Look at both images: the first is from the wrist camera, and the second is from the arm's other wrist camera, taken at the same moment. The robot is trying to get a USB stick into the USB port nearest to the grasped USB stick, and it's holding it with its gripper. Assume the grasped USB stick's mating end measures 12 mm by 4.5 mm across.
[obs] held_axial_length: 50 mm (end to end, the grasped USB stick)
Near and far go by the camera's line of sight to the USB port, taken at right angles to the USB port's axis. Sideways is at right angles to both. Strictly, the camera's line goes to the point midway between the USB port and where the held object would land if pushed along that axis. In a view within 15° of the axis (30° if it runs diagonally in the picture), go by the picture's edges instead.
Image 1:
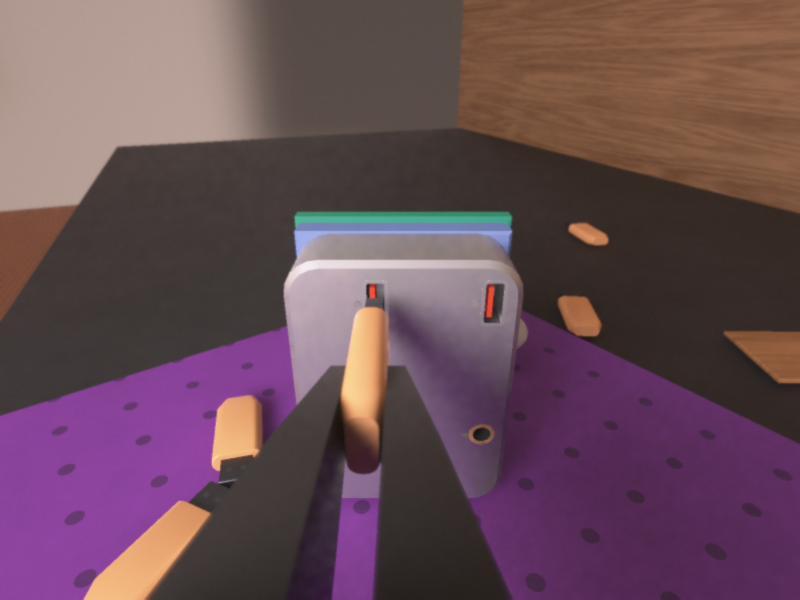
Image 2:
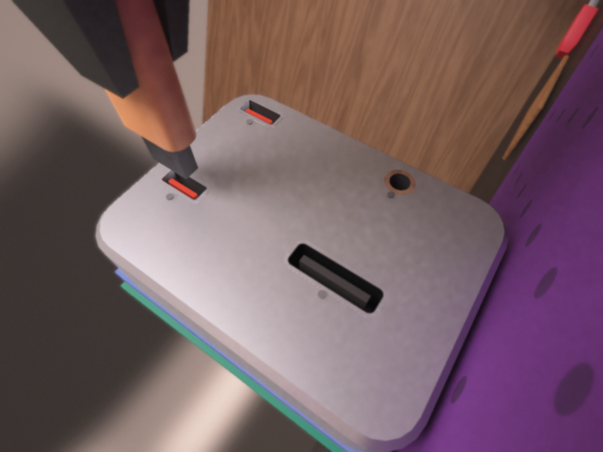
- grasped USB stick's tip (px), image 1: (374, 317)
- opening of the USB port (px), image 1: (375, 303)
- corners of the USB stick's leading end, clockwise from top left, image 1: (365, 297), (382, 297), (383, 336), (367, 336)
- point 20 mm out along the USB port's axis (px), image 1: (371, 339)
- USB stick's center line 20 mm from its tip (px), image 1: (370, 357)
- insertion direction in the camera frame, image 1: [0.00, -0.44, 0.90]
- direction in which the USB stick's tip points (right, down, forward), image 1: [0.00, -0.44, 0.90]
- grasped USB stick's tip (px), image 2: (175, 163)
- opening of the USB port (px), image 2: (184, 183)
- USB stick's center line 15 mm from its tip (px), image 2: (155, 118)
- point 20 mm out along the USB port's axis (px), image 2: (160, 130)
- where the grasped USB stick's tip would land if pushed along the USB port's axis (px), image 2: (184, 183)
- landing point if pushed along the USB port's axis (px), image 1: (376, 303)
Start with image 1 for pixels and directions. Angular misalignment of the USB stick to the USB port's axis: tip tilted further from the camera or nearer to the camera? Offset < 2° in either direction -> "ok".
ok
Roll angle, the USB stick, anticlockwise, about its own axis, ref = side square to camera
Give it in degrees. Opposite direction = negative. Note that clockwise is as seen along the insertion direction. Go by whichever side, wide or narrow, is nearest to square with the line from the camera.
6
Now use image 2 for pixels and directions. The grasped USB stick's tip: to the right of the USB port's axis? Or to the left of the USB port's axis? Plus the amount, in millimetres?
0 mm
